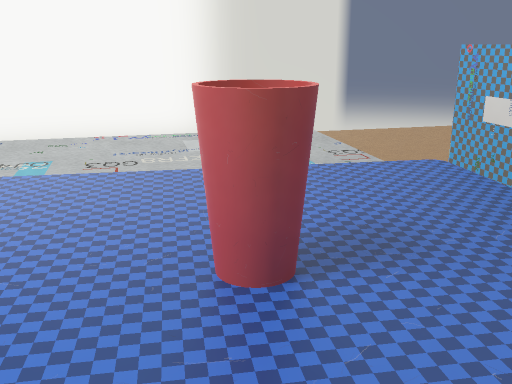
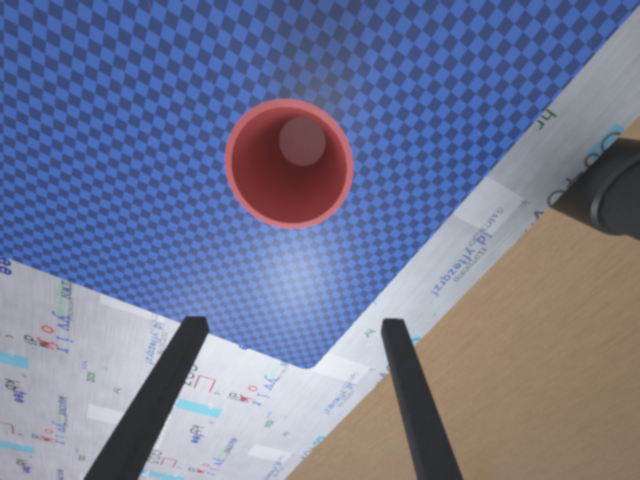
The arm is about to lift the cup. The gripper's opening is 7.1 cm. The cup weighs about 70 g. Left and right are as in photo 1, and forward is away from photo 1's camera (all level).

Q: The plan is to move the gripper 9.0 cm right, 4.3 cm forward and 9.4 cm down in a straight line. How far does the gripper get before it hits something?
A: About 9.9 cm
